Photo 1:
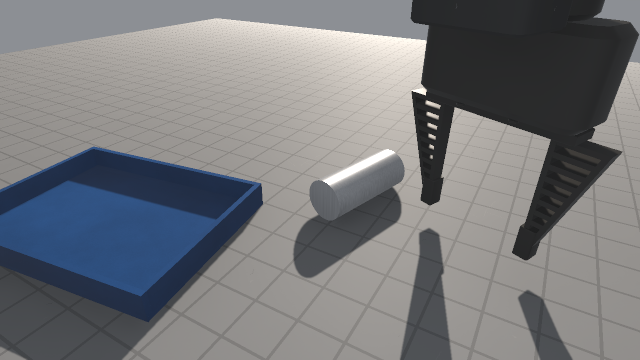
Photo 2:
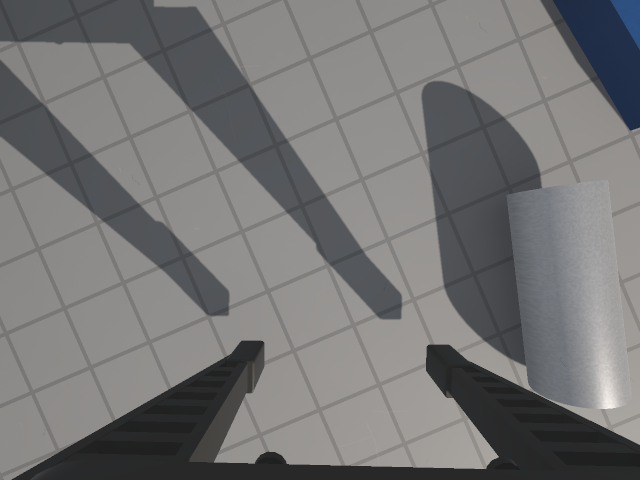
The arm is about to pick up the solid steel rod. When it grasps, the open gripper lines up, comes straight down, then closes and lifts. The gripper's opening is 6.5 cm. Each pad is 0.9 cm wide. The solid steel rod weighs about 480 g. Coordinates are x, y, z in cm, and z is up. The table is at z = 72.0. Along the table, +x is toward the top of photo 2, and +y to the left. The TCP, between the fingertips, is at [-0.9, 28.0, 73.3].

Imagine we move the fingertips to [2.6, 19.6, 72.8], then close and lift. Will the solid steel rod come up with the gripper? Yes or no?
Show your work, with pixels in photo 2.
Open fingertips: [470, 267] and [628, 270]
Their height above the table: 0.8 cm
Way in: clear.
The fingers overlap it by 2.4 cm from their tips.
Width at the pads: 3.3 cm
Once gripped, the pads press on it about 10° from head-on.
Weight: about 480 g
Center of mass: [564, 288], 0.7 cm horizontally from the middle of where it's gripped
The pads can hold that.
Answer: Yes

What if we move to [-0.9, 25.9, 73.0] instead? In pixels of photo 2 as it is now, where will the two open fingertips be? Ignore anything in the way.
[318, 352] and [477, 356]

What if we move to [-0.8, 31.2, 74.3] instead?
[175, 363] and [349, 367]

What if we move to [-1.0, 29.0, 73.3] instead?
[240, 357] and [401, 361]

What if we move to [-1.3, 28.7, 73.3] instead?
[248, 365] and [409, 369]
